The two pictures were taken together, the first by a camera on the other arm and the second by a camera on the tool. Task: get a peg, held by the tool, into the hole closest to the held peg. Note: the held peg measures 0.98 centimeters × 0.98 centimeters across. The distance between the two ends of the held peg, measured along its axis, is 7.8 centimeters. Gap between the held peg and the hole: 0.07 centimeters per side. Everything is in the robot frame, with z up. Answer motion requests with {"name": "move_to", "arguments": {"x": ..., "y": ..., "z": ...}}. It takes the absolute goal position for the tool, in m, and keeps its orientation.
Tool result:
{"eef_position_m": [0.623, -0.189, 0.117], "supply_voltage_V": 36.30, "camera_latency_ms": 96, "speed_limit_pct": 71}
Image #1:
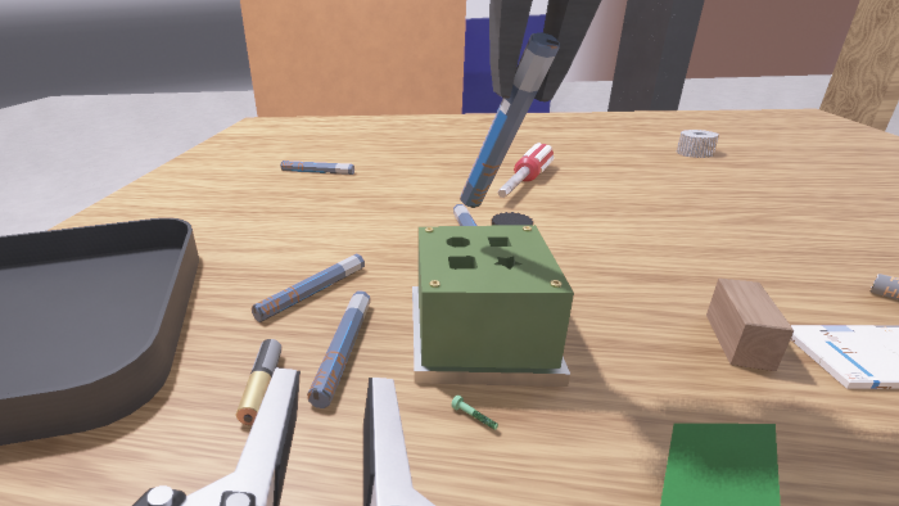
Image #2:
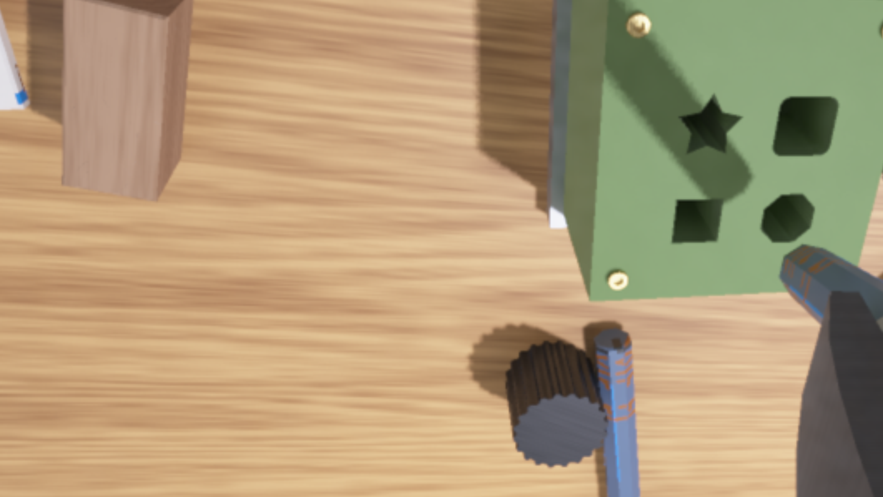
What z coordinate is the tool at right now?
0.117 m
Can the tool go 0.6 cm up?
{"name": "move_to", "arguments": {"x": 0.623, "y": -0.189, "z": 0.123}}
